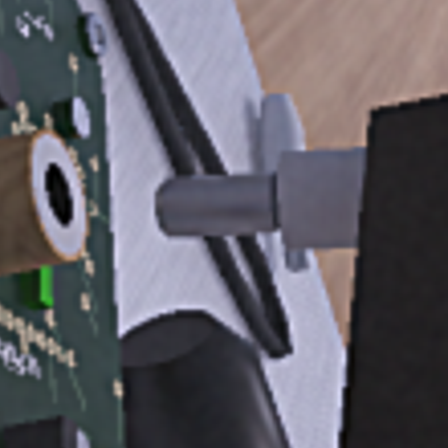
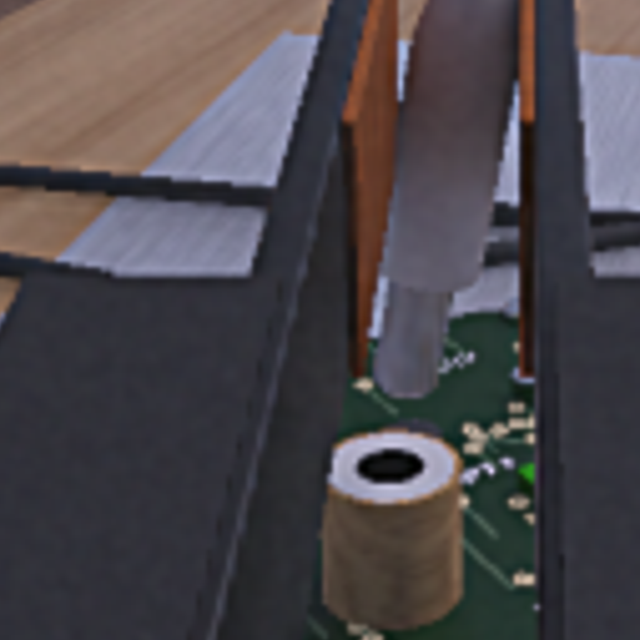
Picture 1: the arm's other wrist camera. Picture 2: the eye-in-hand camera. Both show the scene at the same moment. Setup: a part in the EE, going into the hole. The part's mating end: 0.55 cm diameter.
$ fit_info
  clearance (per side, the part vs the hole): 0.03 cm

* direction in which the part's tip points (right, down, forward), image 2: [-0.18, 0.95, 0.26]
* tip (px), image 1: [159, 208]
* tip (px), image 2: [402, 387]

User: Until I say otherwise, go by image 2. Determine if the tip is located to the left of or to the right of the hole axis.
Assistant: right
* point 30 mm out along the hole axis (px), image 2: [383, 140]
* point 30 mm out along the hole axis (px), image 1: [382, 129]
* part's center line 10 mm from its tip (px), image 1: [273, 202]
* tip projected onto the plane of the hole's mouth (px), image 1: [58, 229]
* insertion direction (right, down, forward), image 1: [-0.98, 0.20, 0.04]
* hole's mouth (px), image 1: [58, 195]

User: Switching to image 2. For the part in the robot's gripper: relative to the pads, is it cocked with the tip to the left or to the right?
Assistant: left
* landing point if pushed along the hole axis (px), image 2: [404, 487]
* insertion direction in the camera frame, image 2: [0.00, 0.96, 0.28]

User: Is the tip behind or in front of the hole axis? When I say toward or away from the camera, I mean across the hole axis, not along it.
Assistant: in front

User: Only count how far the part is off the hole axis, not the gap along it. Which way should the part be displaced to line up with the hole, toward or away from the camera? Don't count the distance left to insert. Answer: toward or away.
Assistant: away
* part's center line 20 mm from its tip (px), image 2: [444, 166]
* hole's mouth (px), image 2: [390, 466]

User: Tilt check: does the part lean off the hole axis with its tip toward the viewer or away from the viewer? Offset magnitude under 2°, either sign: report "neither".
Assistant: neither

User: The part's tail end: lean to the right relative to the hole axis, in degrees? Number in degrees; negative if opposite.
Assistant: 10.6
